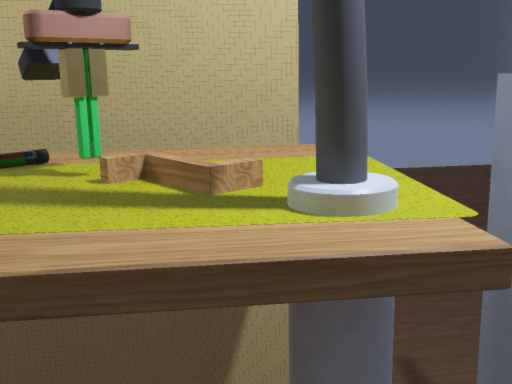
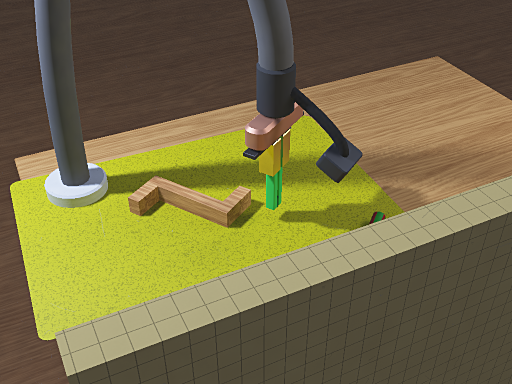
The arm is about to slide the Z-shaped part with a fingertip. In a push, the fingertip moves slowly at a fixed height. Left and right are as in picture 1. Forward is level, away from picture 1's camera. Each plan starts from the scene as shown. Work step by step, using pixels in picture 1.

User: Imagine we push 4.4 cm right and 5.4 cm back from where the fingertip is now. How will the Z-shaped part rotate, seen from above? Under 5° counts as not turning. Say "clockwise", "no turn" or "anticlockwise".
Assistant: Center of mass: (178, 171)
Path: (90, 157) to (117, 164)
Looking along the push, its line passes 4.5 cm right of the center of mass.
Pushing on the right turns it counterclockwise.
Answer: anticlockwise

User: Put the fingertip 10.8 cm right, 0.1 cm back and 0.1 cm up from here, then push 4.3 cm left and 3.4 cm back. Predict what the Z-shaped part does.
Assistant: Center of mass: (178, 171)
Path: (187, 154) to (143, 159)
Looking along the push, its line passes 4.4 cm right of the center of mass.
Pushing on the right turns it counterclockwise.
Answer: It slides, and turns counterclockwise by about 20° (seen from above).

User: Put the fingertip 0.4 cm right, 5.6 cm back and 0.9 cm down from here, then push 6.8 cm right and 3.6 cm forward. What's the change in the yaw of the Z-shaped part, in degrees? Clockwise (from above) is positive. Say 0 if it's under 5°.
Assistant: Center of mass: (178, 171)
Path: (78, 173) to (152, 166)
Looking along the push, its line passes 5.0 cm left of the center of mass.
Pushing on the left turns it clockwise.
Answer: 26

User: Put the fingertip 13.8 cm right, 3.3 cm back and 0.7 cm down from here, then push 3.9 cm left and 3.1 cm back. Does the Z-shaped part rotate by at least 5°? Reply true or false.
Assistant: Center of mass: (178, 171)
Path: (212, 165) to (171, 171)
The line of the push goes through the center of mass.
That leaves almost no lever to turn it.
Answer: false

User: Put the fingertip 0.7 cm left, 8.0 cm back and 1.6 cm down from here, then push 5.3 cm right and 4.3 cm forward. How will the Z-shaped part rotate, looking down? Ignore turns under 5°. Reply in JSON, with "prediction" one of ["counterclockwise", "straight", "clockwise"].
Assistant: Center of mass: (178, 171)
Path: (60, 185) to (124, 176)
Looking along the push, its line passes 5.4 cm left of the center of mass.
Pushing on the left turns it clockwise.
Answer: {"prediction": "clockwise"}
